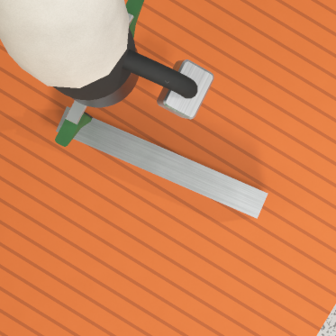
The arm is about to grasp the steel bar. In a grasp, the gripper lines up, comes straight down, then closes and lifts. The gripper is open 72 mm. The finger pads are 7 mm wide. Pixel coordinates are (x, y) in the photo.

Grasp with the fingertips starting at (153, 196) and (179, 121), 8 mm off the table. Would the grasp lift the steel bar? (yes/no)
yes
